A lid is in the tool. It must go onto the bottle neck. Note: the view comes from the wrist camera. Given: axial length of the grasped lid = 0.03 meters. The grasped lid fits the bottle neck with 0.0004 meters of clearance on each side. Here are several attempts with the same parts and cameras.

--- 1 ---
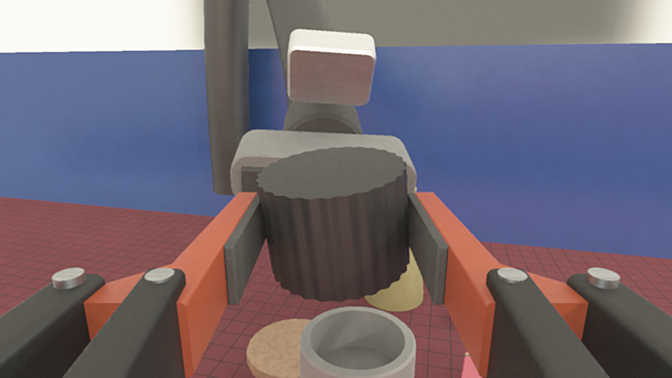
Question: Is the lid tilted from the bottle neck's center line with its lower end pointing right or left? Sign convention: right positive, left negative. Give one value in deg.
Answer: 5
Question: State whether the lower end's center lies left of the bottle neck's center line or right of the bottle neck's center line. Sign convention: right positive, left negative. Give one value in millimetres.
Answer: -5.6
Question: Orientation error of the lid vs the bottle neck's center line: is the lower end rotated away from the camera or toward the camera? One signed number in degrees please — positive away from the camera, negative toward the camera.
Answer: 6
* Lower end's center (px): [340, 258]
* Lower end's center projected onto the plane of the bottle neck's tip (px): [340, 333]

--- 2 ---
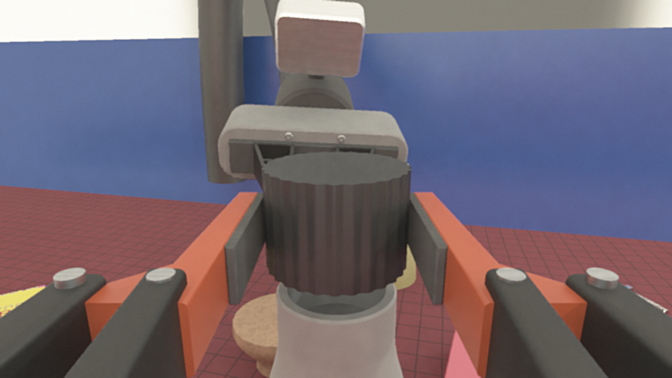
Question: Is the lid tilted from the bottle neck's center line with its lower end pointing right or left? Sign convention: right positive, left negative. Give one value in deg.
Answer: 0
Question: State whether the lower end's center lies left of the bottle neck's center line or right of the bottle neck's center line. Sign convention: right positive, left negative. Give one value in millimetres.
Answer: 0.0
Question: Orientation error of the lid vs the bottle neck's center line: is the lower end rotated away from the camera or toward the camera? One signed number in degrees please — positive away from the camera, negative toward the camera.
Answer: 0
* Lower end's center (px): [336, 260]
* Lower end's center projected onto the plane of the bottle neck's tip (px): [336, 287]

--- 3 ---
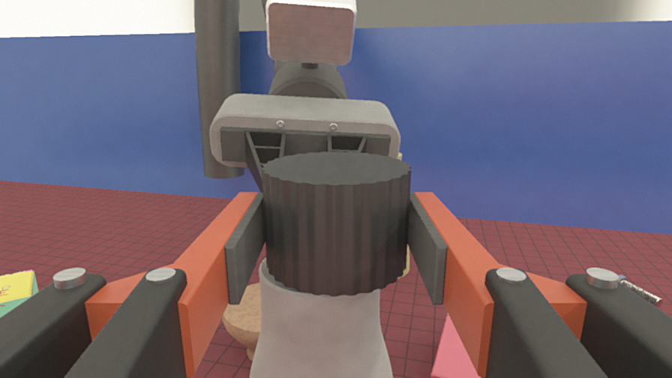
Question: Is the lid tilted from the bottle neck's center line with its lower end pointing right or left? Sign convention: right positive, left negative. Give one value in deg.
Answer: 0
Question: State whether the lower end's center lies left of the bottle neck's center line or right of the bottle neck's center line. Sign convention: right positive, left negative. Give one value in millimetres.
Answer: 5.1
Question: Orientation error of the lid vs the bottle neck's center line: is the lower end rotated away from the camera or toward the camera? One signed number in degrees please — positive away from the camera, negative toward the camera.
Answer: 0
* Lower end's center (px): [336, 260]
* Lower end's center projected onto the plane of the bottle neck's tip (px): [336, 265]

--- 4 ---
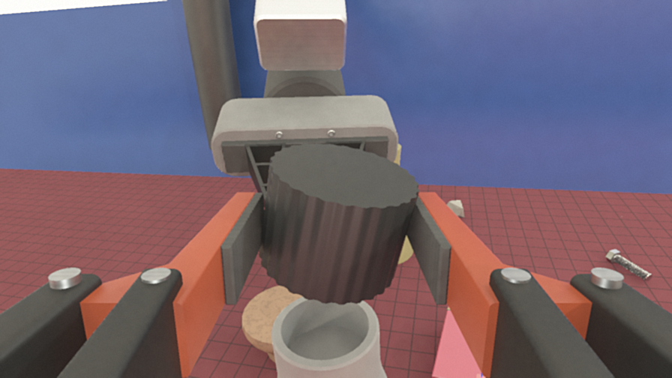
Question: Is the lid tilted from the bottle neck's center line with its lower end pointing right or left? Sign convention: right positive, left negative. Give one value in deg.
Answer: -14
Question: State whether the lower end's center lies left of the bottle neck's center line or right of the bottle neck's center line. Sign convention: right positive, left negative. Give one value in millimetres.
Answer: 3.1
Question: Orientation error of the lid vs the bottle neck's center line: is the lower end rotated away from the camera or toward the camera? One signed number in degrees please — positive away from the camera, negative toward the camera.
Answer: 2
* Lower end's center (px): [327, 257]
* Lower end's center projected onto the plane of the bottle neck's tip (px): [334, 330]

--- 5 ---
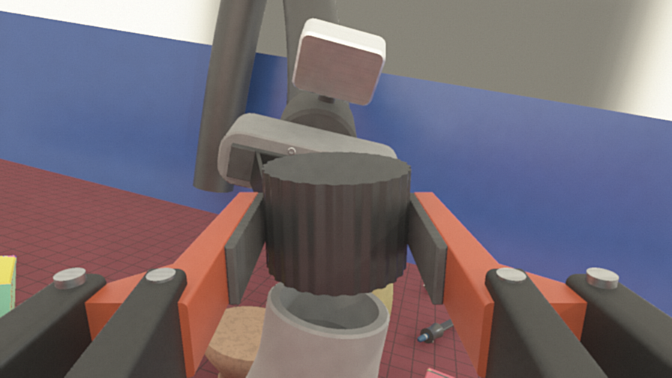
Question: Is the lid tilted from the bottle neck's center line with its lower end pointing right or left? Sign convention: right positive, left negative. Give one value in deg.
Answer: 10
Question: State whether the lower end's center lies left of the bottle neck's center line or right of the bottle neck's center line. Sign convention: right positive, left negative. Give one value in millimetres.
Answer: -0.3
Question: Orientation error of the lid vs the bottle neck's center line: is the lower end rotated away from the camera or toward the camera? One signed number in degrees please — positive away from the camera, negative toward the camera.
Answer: 5
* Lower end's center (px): [336, 260]
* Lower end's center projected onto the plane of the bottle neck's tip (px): [329, 296]

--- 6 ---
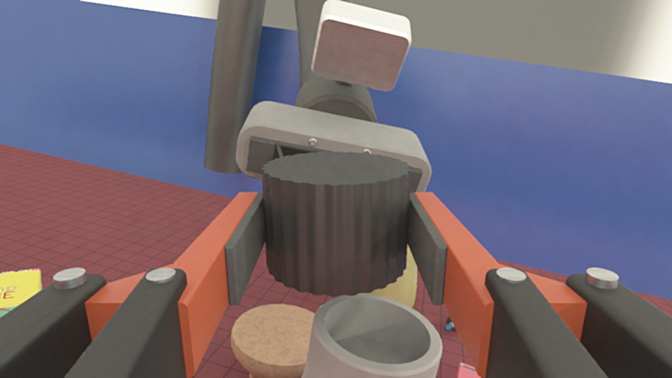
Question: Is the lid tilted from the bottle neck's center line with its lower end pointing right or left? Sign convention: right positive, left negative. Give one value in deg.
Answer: 9
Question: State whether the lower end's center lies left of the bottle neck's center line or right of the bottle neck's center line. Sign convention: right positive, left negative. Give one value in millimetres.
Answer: -15.8
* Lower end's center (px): [336, 260]
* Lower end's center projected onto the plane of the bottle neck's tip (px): [330, 298]

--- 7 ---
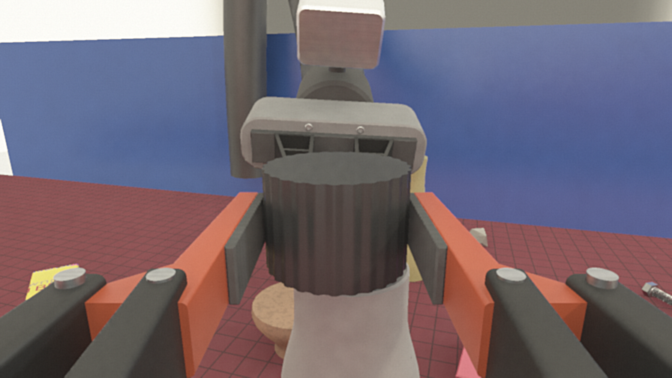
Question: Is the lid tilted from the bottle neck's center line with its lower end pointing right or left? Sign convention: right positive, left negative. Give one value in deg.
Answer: 0
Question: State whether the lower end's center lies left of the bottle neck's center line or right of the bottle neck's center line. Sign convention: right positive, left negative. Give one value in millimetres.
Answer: -4.6
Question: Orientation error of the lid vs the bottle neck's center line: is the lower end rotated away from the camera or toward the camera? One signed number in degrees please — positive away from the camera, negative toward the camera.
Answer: 0
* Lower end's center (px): [336, 260]
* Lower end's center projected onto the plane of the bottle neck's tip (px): [336, 273]

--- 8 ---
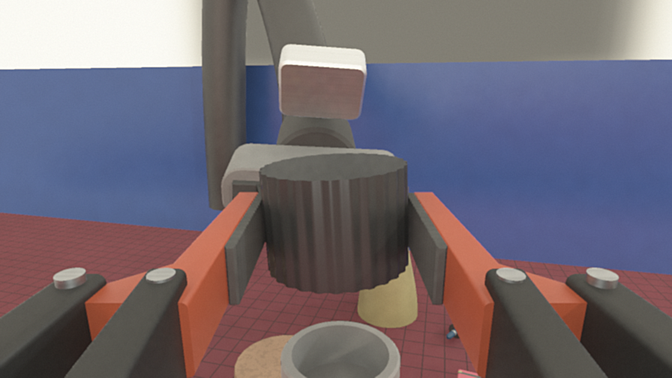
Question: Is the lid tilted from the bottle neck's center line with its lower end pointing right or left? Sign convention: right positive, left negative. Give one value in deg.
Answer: 3
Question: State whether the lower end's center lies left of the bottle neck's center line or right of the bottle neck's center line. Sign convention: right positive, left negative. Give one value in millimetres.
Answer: -0.7
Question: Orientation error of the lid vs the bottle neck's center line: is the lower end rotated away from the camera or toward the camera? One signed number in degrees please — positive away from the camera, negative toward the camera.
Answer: 0
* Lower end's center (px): [338, 260]
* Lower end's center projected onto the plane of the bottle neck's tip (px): [338, 346]
